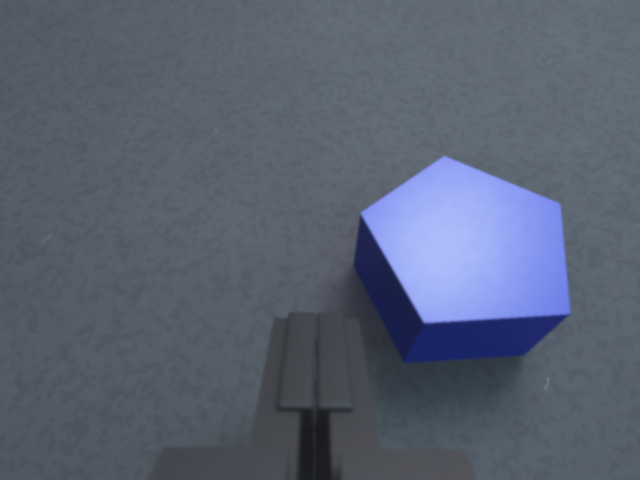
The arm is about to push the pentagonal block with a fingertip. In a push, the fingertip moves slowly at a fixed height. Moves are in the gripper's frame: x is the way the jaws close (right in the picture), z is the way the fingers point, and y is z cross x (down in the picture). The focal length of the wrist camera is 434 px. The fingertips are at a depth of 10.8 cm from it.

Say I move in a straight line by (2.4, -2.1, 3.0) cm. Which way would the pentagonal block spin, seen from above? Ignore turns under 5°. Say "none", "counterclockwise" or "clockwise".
clockwise
